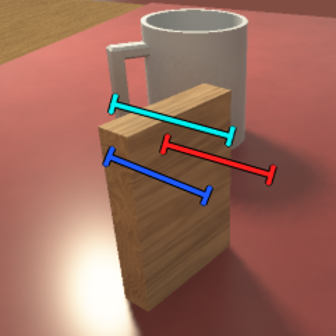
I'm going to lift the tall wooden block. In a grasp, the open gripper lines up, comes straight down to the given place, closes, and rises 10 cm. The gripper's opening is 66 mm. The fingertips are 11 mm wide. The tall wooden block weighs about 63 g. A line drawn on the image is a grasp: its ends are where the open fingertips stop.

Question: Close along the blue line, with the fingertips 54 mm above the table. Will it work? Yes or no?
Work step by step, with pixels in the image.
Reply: Open fingertips: (109, 156) and (206, 195)
Way in: clear.
The fingers overlap it by 39 mm from their tips.
Width at the pads: 22 mm
Once gripped, the pads press on it head-on.
Weight: about 63 g
Center of mass: (176, 197), 0 mm horizontally from the middle of where it's gripped
The pads can hold that.
Answer: Yes
